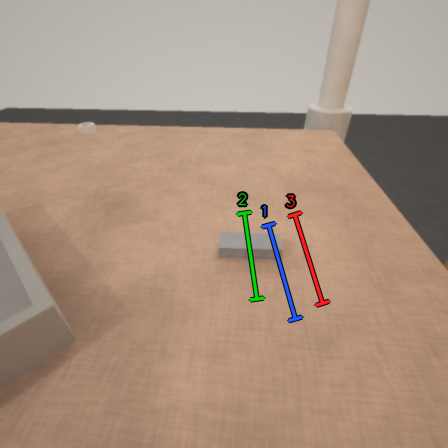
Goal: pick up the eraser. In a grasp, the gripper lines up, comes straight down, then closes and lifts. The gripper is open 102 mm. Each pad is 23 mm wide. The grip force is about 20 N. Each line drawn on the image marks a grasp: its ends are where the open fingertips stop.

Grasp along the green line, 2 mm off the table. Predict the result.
It's held firmly, and lifts cleanly.
